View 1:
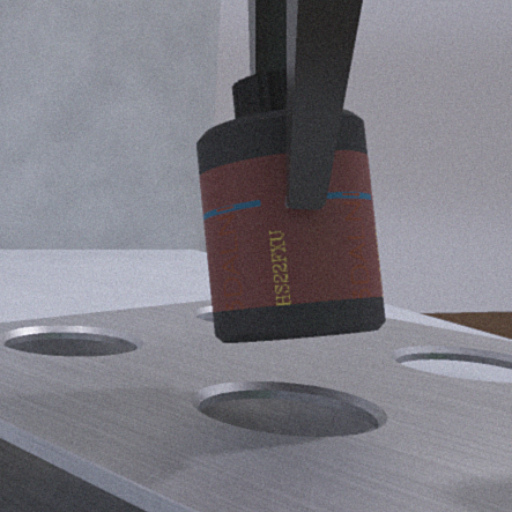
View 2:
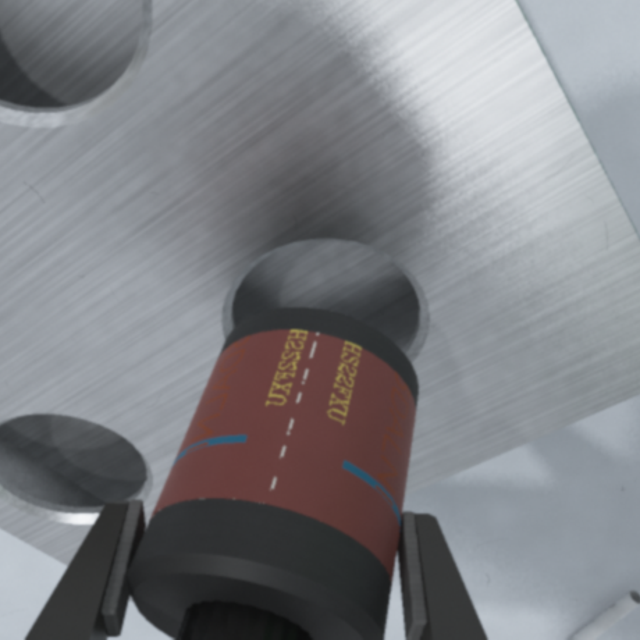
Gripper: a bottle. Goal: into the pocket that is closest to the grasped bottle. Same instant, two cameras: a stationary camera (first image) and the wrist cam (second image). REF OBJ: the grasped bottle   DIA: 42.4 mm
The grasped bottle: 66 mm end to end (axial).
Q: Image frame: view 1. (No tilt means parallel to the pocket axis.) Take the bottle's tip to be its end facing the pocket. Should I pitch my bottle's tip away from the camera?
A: Yes.

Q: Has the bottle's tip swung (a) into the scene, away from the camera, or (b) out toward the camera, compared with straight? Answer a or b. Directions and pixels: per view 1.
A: b

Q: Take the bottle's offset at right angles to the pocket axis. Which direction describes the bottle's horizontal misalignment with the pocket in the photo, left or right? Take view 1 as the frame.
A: Right

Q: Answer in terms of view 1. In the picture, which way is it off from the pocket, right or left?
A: right

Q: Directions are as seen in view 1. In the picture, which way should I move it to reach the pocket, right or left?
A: left

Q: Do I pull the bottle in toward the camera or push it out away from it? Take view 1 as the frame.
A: Pull it in toward the camera, 1.8 mm.

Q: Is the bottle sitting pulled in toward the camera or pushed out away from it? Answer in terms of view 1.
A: Pushed out away from the camera, 1.8 mm.

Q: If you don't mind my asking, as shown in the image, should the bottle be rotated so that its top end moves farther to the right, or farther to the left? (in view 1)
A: Its top end should move 10° farther to the right.
